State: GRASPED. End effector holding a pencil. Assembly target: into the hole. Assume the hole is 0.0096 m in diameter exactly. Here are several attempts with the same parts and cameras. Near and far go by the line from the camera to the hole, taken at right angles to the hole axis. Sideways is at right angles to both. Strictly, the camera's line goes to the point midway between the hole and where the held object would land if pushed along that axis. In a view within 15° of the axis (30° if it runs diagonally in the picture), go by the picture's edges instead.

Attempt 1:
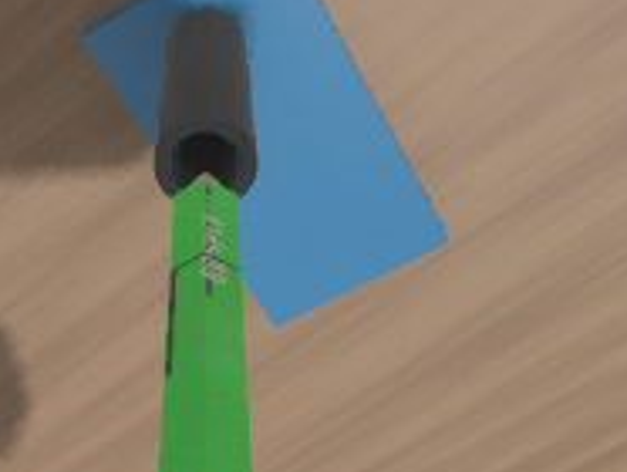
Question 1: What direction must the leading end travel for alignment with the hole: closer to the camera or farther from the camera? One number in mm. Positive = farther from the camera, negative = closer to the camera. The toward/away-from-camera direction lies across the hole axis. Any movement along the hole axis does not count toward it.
0.0
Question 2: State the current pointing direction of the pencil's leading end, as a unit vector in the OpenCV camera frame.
[0.00, -0.51, 0.86]

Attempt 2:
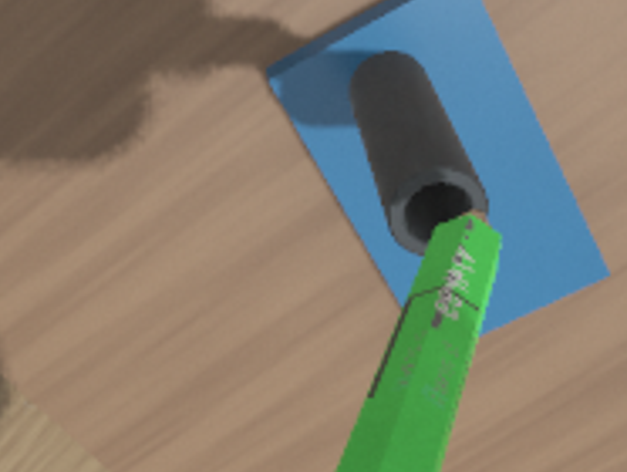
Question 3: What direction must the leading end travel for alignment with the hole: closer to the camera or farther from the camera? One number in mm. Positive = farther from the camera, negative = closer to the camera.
3.8
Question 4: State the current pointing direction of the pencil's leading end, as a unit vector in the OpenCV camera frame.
[0.34, -0.46, 0.82]

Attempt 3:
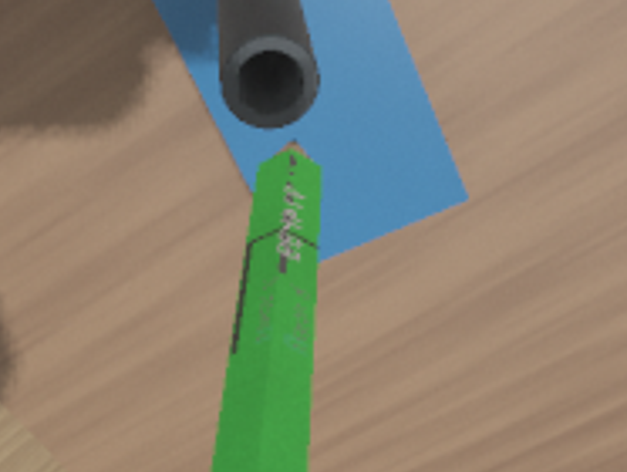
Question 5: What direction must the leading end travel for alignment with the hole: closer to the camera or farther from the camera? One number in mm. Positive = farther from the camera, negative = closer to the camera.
-2.6
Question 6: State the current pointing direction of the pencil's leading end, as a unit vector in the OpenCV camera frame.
[0.11, -0.55, 0.83]

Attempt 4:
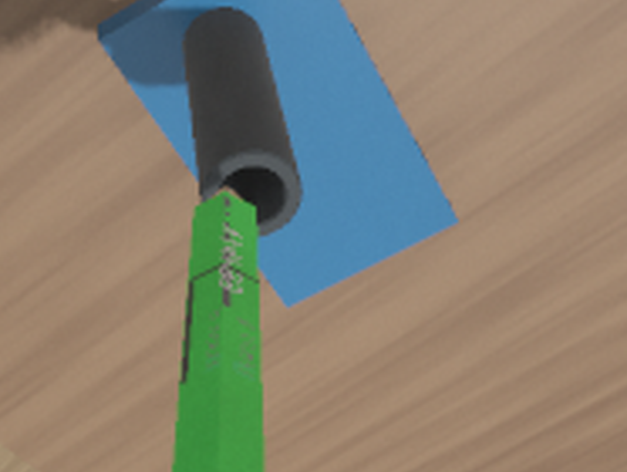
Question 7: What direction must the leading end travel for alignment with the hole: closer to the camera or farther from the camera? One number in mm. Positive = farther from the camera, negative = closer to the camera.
3.8
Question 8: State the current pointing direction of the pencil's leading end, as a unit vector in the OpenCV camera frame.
[0.03, -0.50, 0.87]

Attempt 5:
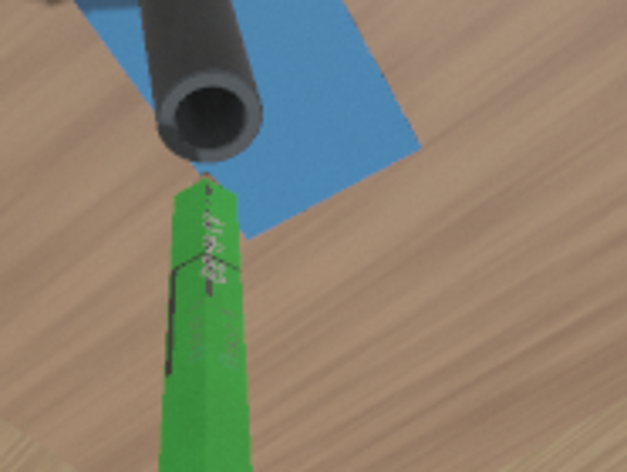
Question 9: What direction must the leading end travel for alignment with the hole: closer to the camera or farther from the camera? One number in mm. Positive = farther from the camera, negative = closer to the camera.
-6.5
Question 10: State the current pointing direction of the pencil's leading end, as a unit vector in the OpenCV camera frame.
[0.00, -0.51, 0.86]
